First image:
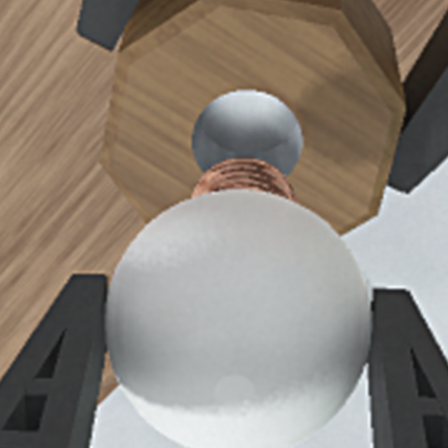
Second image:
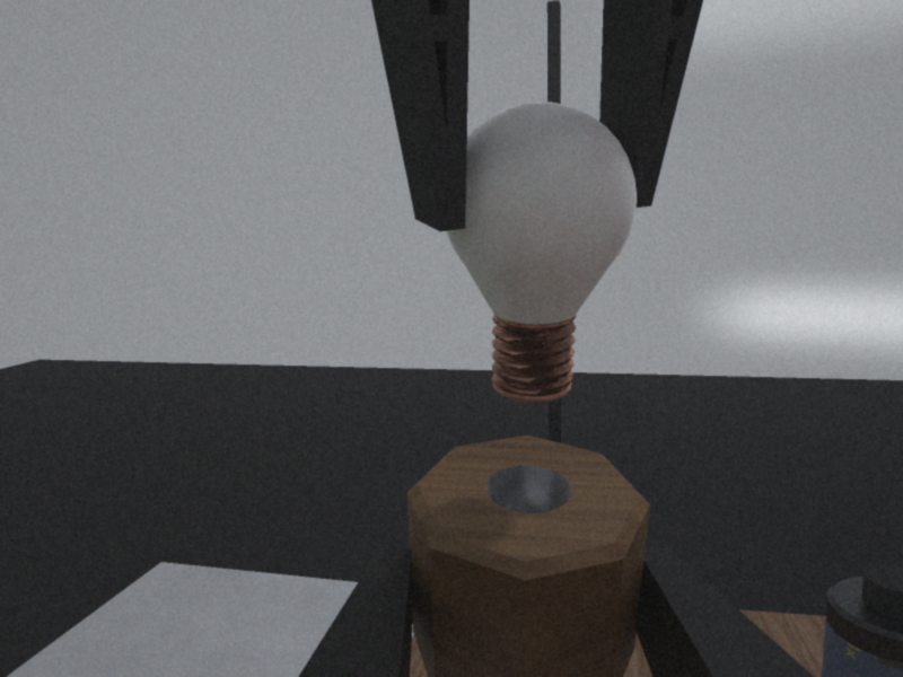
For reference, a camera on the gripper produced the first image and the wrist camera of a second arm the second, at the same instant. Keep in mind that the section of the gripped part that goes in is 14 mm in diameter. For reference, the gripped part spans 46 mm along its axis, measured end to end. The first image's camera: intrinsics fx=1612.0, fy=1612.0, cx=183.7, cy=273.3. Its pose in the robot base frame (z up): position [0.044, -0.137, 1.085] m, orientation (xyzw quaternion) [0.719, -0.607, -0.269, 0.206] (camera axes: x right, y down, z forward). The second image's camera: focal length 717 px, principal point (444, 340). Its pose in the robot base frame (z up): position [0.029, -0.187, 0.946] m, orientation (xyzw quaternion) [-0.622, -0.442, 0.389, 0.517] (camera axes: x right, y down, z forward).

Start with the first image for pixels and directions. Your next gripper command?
It's lined up and straight, so slide it straight in.
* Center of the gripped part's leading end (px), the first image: (243, 204)
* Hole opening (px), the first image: (246, 142)
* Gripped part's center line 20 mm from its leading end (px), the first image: (240, 275)
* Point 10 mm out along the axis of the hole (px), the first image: (245, 171)
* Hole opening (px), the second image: (528, 488)
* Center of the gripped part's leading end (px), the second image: (531, 386)
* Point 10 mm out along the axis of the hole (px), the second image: (530, 440)
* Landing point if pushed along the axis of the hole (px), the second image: (528, 488)
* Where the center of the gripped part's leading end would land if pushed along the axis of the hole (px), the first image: (246, 142)
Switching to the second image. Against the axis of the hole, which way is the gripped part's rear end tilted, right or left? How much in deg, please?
0 deg
